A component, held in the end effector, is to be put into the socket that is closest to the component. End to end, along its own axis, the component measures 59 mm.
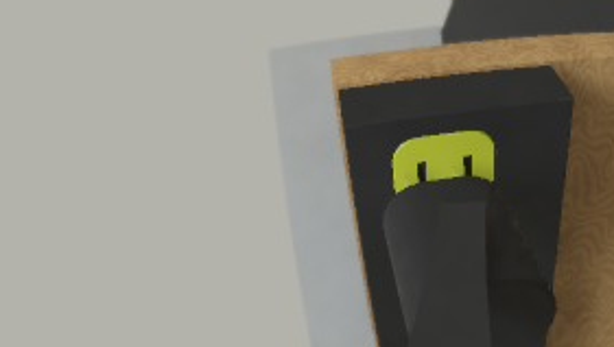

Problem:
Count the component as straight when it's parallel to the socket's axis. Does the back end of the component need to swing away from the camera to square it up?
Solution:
Yes

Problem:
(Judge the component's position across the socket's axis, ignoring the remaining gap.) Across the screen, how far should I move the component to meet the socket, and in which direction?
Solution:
4.3 mm to the right

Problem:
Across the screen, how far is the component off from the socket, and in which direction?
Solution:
4.3 mm to the left
